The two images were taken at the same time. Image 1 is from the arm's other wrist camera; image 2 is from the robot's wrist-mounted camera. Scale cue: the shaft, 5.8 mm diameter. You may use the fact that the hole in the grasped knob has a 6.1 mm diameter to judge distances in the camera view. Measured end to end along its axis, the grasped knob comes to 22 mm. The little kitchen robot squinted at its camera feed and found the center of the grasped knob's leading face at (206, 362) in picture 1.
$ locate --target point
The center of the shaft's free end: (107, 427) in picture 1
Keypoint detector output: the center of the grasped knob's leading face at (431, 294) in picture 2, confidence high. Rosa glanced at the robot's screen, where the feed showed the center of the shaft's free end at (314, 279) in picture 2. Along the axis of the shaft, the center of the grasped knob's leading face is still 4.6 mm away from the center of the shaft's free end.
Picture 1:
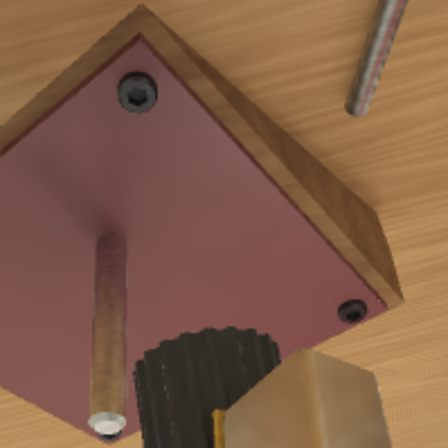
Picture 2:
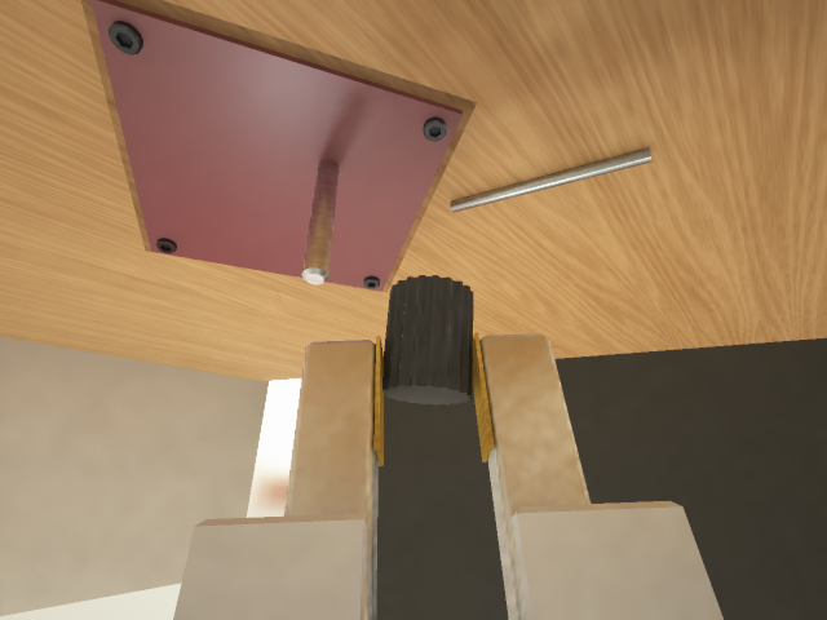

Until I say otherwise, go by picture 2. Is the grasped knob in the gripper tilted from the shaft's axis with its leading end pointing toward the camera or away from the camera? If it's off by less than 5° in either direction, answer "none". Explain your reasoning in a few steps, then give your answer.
If it were straight, the grasped knob would be seen about 54° from end-on
It's seen about 65° from end-on
Its rear end leans 65 - 54 = 11° away from the camera, so its leading end points toward the camera
=> toward
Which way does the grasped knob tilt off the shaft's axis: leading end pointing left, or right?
right
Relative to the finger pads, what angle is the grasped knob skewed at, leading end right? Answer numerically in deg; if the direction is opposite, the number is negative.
6
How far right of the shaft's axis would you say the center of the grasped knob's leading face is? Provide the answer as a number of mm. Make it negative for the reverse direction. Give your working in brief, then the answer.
Leading end at (431, 294), shaft at (314, 279)
Gap along the axis ≈ 4.6 mm
Pushed straight on, it lands at (430, 278)
Its miss has a component of 115.7 px right
Scale that way ≈ 4.46 px/mm
Offset = 115.7 / 4.46 = 25.9 mm
=> 25.9
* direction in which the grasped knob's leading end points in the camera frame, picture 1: [-0.15, -0.91, 0.39]
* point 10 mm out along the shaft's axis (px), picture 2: (310, 316)
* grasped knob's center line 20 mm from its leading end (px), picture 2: (426, 383)
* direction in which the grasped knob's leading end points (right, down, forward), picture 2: [0.07, -0.92, 0.39]
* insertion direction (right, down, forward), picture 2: [-0.03, -0.82, 0.57]
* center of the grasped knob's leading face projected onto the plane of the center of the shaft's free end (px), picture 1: (204, 334)
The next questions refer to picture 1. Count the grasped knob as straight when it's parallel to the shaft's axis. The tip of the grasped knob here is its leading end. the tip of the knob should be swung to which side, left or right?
right
